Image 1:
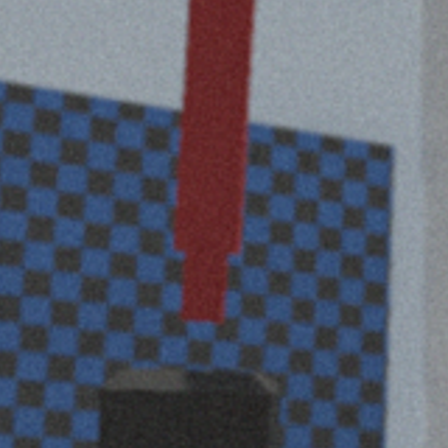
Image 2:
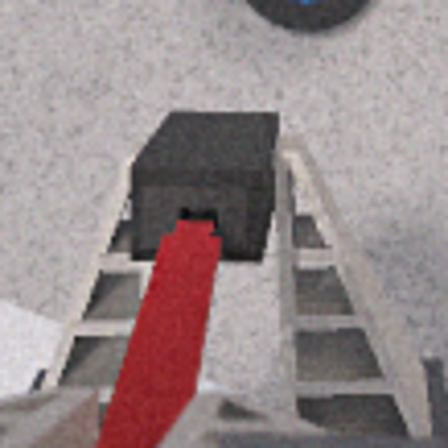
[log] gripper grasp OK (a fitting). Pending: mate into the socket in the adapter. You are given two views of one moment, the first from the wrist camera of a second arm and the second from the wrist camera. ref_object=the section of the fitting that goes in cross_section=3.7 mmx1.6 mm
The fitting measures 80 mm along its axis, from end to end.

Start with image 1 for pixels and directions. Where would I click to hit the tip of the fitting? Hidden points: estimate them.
(202, 321)

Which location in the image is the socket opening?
(201, 370)

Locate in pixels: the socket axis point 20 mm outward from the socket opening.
(205, 146)

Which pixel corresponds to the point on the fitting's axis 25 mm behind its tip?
(220, 39)

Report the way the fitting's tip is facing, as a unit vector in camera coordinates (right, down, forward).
[-0.07, 0.99, 0.07]

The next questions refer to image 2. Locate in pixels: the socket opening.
(199, 218)

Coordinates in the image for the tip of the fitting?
(195, 228)

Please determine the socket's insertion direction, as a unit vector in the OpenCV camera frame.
[-0.01, -0.18, 0.98]

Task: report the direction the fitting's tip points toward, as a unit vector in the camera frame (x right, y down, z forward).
[-0.06, -0.19, 0.98]

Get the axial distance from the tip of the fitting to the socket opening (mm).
4.4 mm

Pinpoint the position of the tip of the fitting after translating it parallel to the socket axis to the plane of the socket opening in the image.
(199, 218)

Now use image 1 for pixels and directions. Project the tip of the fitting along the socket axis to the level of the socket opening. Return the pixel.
(201, 370)

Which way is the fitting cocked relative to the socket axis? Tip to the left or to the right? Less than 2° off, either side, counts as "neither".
left

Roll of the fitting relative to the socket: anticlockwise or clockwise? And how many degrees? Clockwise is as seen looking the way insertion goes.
Unclear from this view: somewhere between 11° clockwise and 18° anticlockwise. I'd look again from closer, or from another side.

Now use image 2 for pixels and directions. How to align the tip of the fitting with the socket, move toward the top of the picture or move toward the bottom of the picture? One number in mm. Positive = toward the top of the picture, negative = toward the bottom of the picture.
0.0
